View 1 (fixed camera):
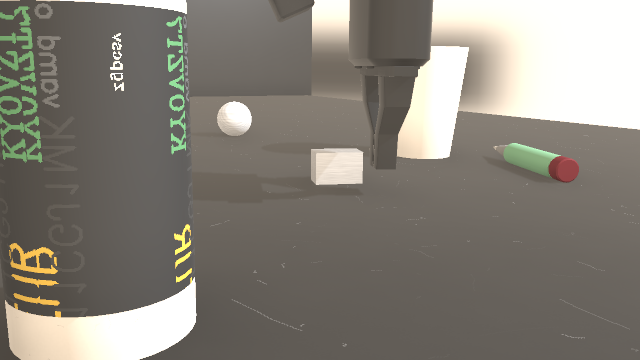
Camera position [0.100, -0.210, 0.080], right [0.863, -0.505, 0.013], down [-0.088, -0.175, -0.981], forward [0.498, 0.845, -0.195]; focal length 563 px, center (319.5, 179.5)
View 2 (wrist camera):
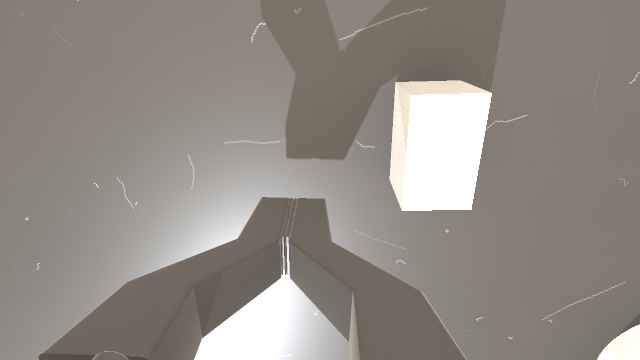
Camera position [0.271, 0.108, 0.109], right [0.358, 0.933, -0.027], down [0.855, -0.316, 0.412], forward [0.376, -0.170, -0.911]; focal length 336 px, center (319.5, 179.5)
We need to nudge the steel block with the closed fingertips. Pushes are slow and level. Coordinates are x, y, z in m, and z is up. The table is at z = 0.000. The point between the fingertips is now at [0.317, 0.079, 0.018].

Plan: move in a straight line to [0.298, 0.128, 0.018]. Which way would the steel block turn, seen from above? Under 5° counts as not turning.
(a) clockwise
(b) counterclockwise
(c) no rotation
a
